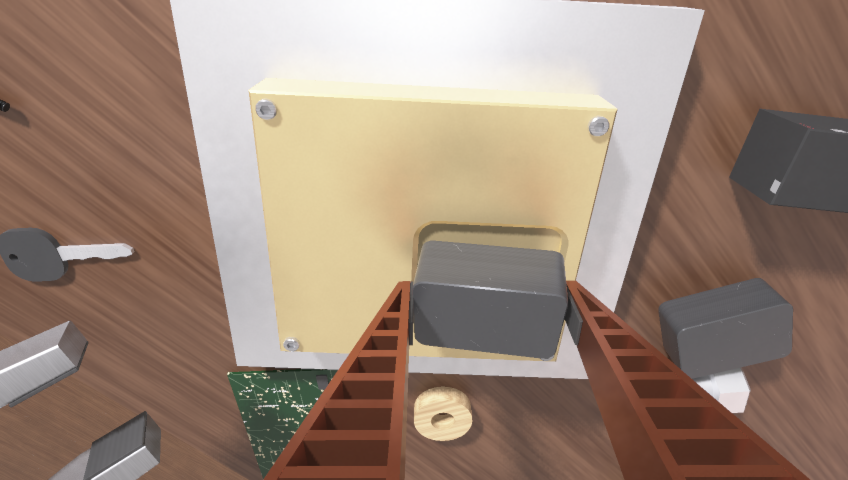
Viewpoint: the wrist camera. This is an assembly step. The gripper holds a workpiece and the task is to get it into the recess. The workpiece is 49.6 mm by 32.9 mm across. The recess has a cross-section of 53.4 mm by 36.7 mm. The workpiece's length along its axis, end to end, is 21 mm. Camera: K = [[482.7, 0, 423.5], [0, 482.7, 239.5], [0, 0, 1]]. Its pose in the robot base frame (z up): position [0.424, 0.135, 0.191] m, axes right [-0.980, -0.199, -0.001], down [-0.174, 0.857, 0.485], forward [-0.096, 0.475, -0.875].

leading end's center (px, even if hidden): (489, 278)
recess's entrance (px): (487, 270)
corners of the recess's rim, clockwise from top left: (419, 224), (566, 231), (548, 312), (415, 306)
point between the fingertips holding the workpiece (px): (486, 292)
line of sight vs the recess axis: 33°
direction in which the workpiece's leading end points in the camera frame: [0.15, -0.64, 0.75]
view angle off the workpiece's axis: 45°
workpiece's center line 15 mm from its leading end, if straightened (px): (494, 302)
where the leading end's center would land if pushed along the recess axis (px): (487, 268)
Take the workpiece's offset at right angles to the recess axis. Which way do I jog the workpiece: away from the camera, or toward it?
away
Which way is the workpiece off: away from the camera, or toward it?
toward
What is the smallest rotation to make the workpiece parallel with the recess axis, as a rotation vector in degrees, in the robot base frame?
[13, -6, 0]
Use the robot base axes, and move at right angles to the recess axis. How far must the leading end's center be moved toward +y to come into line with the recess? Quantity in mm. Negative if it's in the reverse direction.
1
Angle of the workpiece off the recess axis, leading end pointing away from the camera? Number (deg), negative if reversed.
-9
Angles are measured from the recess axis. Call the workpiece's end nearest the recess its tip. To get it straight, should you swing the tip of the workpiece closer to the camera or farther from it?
farther
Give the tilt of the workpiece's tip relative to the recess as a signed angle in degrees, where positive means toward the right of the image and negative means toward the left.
+11°
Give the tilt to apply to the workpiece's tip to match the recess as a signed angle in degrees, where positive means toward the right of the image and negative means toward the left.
-11°
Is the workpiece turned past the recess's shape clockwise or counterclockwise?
counterclockwise
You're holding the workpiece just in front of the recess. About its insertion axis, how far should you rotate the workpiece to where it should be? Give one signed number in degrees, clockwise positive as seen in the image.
+3°
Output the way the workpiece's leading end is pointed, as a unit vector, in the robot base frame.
[-0.11, -0.23, -0.97]
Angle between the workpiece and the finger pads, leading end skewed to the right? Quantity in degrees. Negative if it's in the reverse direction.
9
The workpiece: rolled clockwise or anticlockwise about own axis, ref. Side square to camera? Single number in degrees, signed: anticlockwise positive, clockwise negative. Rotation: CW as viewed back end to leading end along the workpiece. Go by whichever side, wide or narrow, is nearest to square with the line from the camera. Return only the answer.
-1
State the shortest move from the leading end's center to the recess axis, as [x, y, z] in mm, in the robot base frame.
[-0.3, 1.0, 0.0]
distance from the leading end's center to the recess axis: 1 mm
